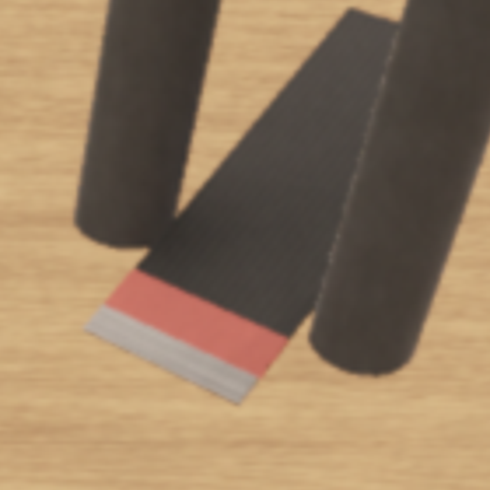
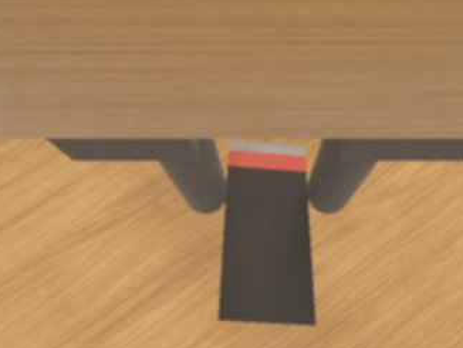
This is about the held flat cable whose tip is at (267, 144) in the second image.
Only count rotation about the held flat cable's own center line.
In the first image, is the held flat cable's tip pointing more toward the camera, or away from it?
toward
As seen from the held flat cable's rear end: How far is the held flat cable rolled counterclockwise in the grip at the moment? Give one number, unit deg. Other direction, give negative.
-7
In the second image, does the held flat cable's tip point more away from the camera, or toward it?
away
